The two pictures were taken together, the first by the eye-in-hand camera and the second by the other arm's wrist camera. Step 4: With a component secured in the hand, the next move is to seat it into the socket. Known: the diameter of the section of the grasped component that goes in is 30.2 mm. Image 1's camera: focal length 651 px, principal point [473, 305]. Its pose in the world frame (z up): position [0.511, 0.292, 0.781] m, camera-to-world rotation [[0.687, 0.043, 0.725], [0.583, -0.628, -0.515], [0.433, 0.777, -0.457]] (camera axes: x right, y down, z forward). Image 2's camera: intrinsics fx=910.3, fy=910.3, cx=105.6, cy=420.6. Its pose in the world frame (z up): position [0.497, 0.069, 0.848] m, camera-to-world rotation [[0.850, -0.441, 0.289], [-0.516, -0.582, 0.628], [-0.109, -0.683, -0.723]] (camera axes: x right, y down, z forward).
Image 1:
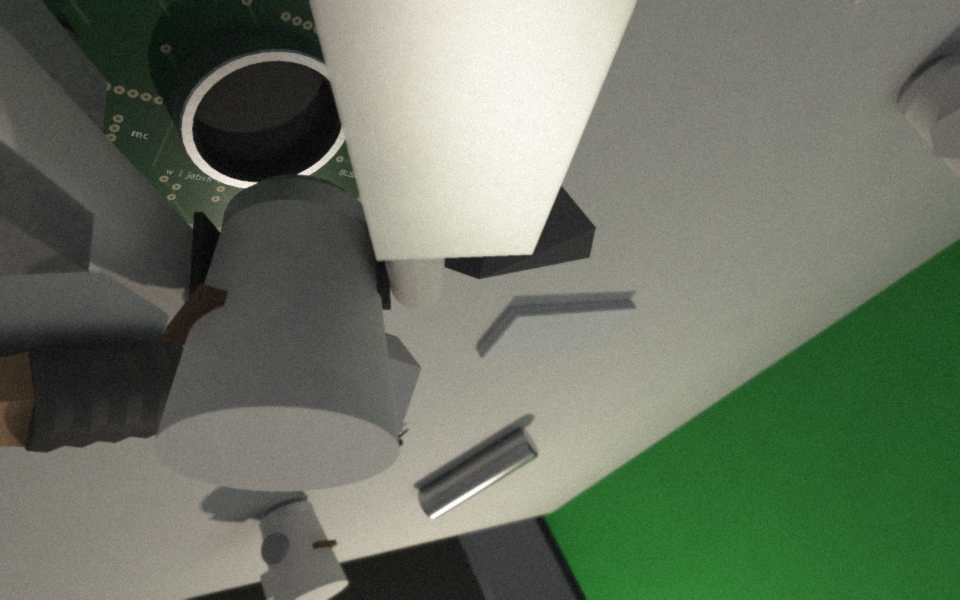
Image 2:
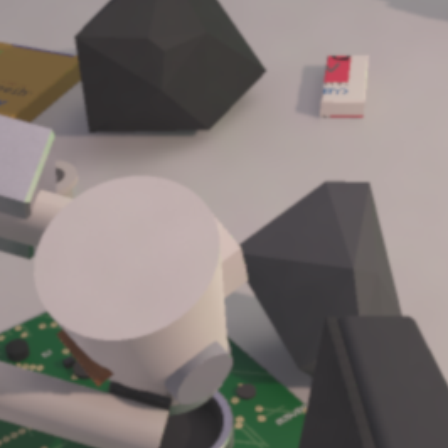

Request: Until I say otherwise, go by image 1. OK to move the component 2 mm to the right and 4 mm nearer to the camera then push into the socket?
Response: Not yet. Tilt the component's tail end 21° to the right and 4° further from the camera, pivoting on its tip. Then make that move, and slide it straight in.
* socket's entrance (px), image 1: [271, 126]
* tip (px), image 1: [302, 215]
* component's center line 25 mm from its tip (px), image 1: [293, 316]
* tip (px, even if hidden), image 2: [172, 366]
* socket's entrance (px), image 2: [163, 421]
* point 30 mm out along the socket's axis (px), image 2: [156, 339]
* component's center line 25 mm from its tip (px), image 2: [152, 319]
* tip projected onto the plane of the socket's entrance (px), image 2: [177, 427]
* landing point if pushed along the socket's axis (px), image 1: [270, 142]

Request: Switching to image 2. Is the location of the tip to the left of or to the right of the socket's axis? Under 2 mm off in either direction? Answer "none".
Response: right

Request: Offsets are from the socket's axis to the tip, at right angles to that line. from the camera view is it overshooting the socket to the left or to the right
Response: to the right
